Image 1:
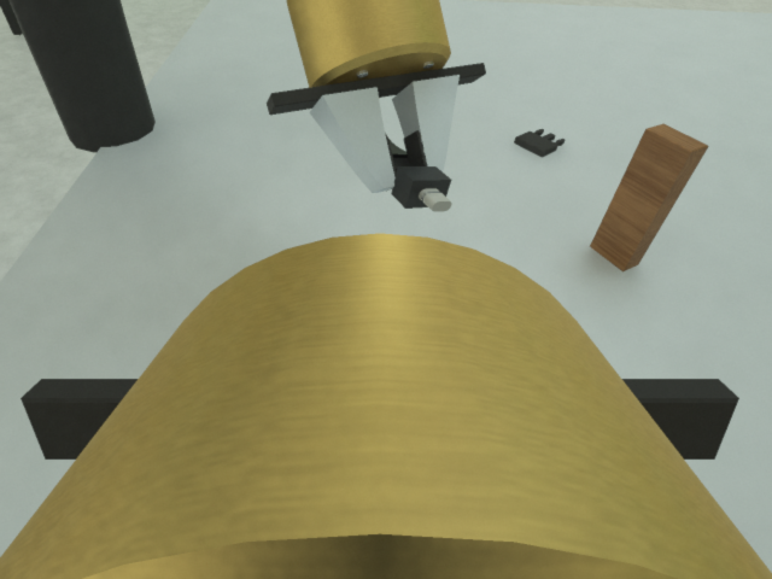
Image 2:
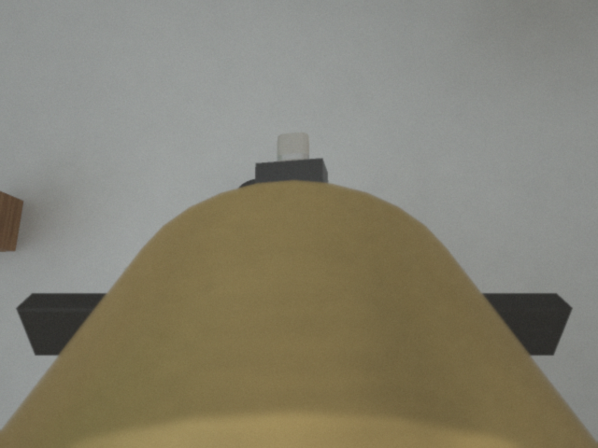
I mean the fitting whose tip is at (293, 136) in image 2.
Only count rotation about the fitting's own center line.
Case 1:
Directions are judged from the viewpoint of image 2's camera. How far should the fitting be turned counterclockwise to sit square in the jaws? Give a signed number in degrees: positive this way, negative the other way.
-12
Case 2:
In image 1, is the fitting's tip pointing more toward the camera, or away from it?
toward
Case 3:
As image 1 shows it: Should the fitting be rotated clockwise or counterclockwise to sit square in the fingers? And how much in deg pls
12 degrees counterclockwise
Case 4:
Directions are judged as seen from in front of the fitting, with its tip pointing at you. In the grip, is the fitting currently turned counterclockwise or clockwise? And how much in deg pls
12 degrees clockwise
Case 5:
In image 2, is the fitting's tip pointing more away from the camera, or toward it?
away
